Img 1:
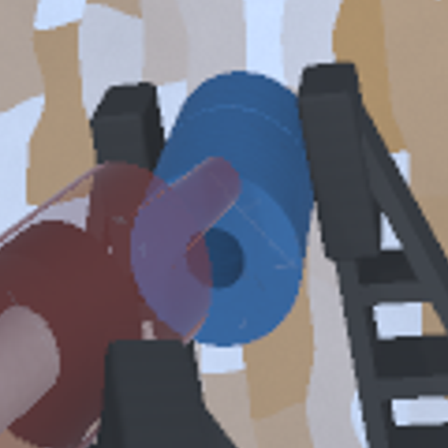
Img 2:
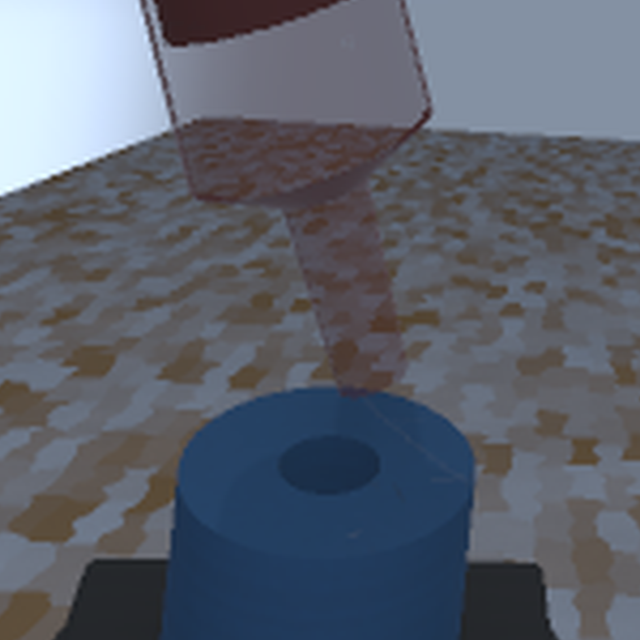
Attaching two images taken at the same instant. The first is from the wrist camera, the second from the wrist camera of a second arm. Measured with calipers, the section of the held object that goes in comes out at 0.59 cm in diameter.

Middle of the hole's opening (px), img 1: (215, 258)
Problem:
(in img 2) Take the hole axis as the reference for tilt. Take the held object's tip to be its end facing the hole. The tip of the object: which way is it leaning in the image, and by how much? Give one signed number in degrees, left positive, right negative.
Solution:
-20°
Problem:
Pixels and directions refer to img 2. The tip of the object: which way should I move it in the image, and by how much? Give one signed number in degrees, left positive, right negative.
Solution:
20°
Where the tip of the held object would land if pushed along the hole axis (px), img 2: (372, 393)
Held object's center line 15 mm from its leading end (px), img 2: (317, 161)
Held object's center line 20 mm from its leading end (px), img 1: (109, 277)
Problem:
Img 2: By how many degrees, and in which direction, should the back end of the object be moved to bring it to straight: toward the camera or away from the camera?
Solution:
5°, toward the camera
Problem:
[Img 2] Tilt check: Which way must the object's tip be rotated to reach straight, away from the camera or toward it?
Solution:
The tip must be rotated 5° away from the camera.
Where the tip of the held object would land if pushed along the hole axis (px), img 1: (222, 175)
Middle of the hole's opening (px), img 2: (329, 464)
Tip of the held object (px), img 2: (373, 378)
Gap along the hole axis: 1.0 mm
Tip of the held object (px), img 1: (220, 180)
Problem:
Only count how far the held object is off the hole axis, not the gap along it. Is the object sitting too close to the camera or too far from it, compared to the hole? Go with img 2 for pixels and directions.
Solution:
Too far
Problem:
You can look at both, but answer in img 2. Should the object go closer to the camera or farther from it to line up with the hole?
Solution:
Closer
